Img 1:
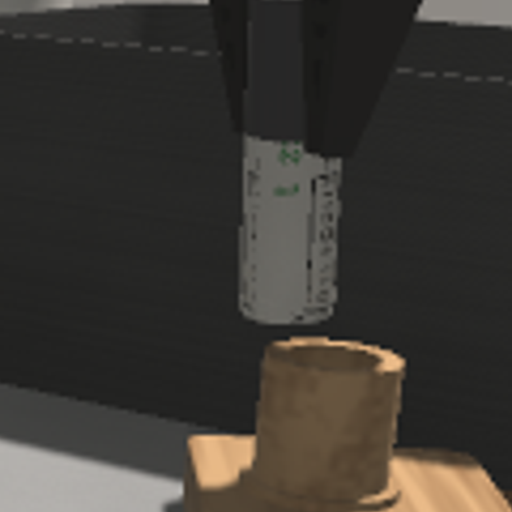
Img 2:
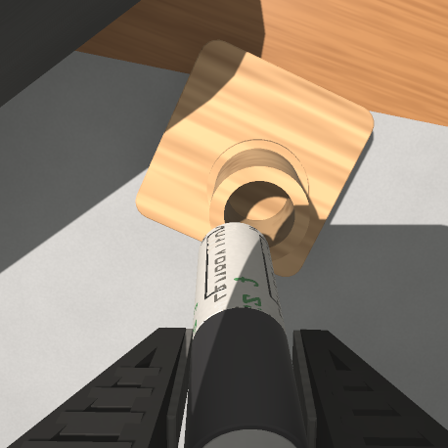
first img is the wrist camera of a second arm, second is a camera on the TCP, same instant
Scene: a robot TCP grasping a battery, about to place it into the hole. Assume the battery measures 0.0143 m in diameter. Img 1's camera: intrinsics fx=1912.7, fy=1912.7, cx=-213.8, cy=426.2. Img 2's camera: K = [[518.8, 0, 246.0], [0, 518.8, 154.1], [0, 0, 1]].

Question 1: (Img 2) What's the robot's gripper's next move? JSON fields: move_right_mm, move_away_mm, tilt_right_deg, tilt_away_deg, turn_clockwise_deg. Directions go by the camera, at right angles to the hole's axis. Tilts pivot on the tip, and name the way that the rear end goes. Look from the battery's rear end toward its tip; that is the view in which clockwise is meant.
{"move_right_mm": 5.2, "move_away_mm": -6.1, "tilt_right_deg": -3, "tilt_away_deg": -6, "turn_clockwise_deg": 0}
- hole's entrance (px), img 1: (333, 355)
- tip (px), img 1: (286, 312)
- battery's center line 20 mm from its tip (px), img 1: (291, 188)
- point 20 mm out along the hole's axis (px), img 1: (348, 230)
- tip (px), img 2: (234, 254)
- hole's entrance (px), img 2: (259, 215)
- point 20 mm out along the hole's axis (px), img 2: (262, 251)
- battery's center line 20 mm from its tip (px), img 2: (237, 313)
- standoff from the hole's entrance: 6 mm
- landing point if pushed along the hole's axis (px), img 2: (234, 243)
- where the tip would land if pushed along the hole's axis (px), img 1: (281, 349)

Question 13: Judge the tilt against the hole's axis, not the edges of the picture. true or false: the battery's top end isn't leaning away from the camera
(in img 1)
true

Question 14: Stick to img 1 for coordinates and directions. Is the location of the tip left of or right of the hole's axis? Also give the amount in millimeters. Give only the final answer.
8 mm left

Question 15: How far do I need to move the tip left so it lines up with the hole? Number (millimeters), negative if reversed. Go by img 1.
-8
